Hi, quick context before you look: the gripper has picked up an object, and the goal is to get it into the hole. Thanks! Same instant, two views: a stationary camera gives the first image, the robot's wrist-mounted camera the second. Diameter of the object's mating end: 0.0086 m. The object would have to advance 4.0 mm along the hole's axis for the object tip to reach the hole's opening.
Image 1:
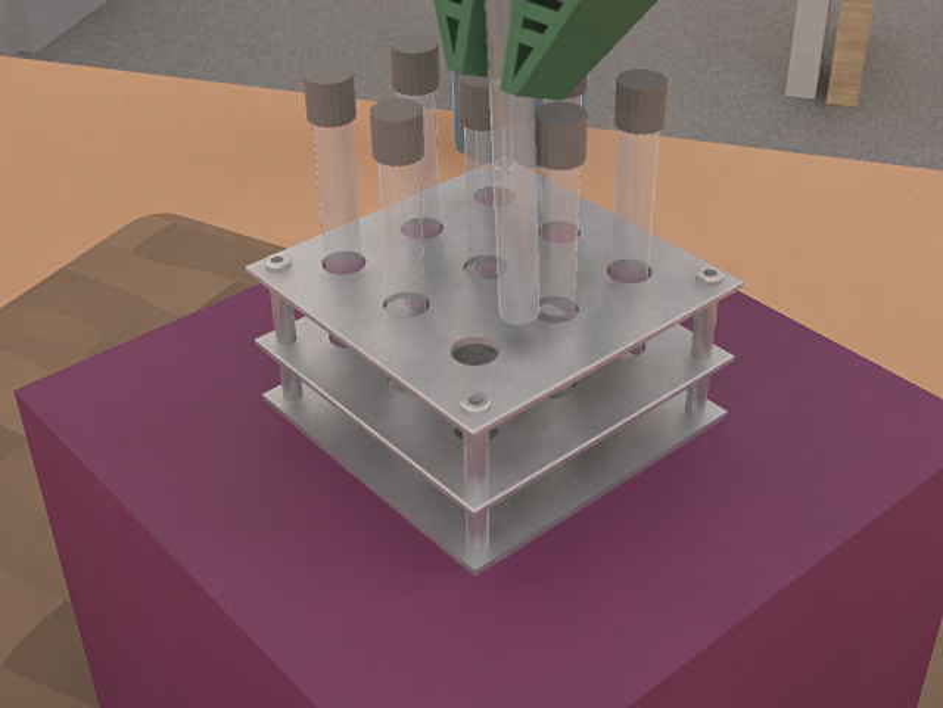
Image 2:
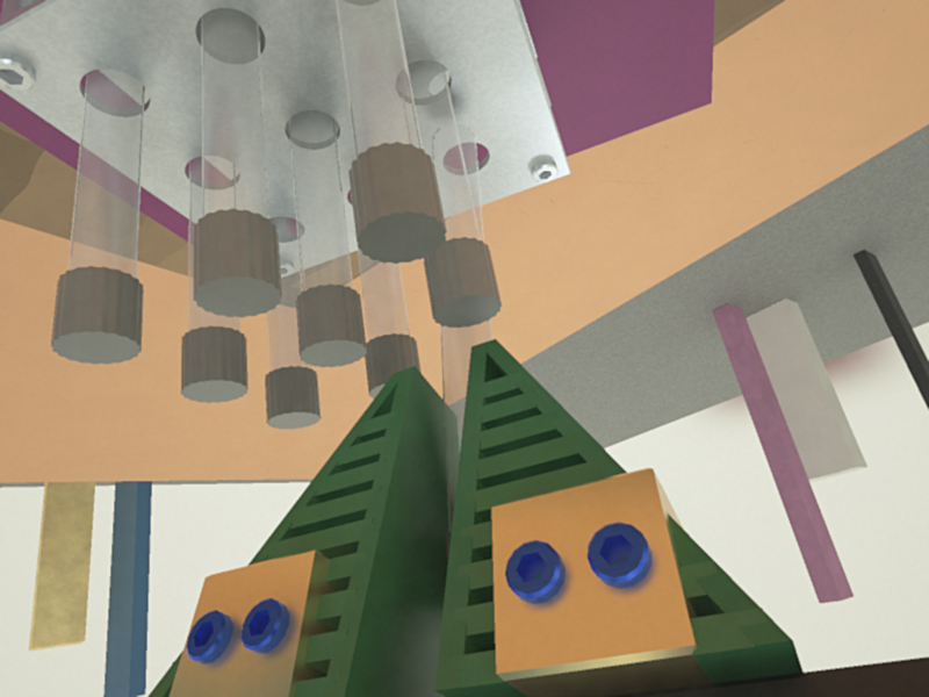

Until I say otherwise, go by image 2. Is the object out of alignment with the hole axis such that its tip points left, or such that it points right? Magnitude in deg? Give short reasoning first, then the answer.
Tip at [453, 137]
30 mm back along its center line: [462, 270]
If it were straight, that would be at [481, 269]
The difference has a component of 18.9 px left
At about 5.66 px/mm, that's 18.9 / 5.66 = 3.3 mm
Its tail end leans asin(3.3 / 30) = 6° that way, so its tip points right
=> 6° right
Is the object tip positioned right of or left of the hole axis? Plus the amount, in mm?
1.6 mm left
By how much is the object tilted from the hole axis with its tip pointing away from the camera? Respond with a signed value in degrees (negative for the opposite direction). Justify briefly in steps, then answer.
If it were straight, the object would be seen about 48° from end-on
It's seen about 48° from end-on
Its tail end leans 48 - 48 = 0°
=> 0
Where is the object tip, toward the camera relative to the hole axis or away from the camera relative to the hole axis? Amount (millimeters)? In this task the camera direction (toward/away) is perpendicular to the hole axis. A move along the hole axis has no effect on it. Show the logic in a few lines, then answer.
Image 2: tip at [453, 137], hole at [466, 159]
Image 1: tip at [519, 315], hole at [474, 351]
Let g be the gap along the axis, d the offset away from image 2's camera, and s the offset to the right in image 2
s ≈ -1.6 mm
In image 2 it looks -4.4 mm out along the axis: 0.77 g + 0.64 d = -4.4
In image 1 it looks 7.4 mm out along the axis: 0.81 g - 0.28 d - 0.52 s = 7.4
Solving: g = 4.0 mm, d = -11.7 mm
=> 11.7 mm toward
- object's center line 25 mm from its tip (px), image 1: [515, 207]
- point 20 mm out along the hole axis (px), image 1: [473, 270]
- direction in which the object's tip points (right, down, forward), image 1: [0.05, 0.86, 0.50]
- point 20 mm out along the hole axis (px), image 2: [482, 236]
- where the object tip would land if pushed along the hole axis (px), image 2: [450, 122]
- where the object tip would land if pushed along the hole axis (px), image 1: [519, 331]
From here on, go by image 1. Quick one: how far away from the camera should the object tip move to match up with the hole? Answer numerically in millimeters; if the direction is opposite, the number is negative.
-7.2
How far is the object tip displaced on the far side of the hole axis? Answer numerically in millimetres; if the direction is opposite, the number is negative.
+7.2
